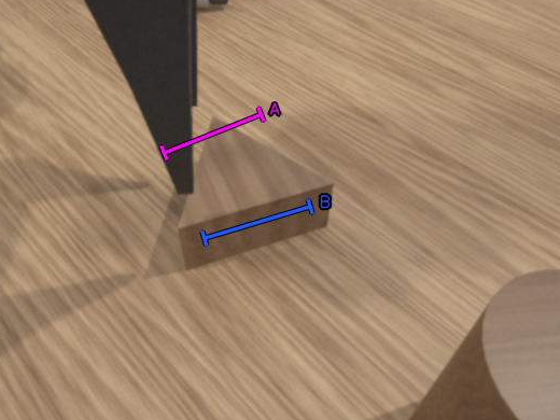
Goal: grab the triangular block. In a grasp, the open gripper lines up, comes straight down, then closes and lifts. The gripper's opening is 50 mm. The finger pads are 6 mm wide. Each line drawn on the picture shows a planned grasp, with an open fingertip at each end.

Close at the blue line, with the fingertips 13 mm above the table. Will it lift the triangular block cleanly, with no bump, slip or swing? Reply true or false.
false
